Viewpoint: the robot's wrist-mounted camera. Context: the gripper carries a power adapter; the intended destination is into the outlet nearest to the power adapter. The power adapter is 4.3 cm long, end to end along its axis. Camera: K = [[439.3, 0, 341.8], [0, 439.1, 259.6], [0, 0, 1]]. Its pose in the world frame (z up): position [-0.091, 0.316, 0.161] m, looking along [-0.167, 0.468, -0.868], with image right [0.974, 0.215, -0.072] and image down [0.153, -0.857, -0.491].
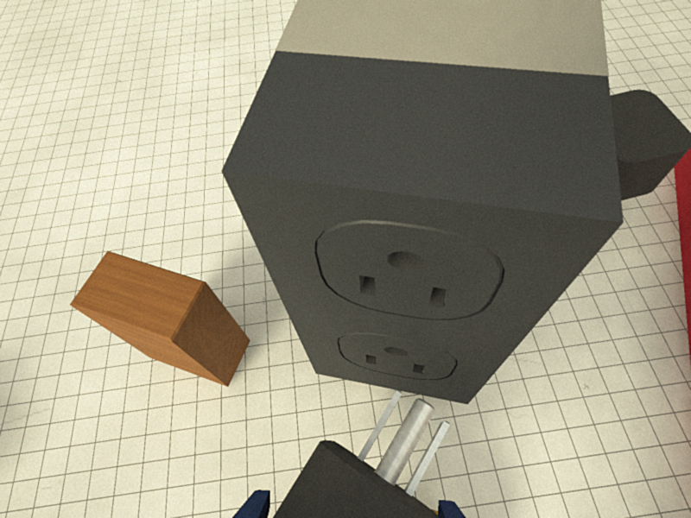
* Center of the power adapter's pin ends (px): (424, 405)
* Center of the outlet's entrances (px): (395, 358)
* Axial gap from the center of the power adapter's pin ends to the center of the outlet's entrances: 11.2 mm
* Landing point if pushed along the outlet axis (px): (430, 358)
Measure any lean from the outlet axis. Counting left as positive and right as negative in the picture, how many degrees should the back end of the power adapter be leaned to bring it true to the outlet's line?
-21°
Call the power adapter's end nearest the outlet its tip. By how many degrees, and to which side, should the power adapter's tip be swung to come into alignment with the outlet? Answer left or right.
21 degrees, left
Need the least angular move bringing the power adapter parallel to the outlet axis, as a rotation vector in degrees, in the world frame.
[-6, 0, 21]
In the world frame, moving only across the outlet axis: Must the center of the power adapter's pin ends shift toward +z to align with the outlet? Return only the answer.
No
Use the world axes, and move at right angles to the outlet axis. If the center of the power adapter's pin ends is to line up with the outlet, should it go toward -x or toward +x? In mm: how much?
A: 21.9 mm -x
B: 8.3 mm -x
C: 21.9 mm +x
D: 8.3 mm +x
B
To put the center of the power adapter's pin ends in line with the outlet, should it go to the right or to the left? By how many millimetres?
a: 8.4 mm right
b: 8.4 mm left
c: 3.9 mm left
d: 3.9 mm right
b
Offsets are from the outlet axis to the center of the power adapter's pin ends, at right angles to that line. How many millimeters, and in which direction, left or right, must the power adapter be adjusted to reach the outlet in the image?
8.4 mm, left
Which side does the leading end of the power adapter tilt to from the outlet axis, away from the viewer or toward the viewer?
Toward
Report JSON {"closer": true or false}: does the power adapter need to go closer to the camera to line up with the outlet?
{"closer": false}
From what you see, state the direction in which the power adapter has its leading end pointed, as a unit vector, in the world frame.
[0.36, 0.93, 0.10]
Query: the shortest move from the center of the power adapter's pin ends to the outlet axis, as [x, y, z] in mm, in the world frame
[-8.3, 0.0, -5.4]
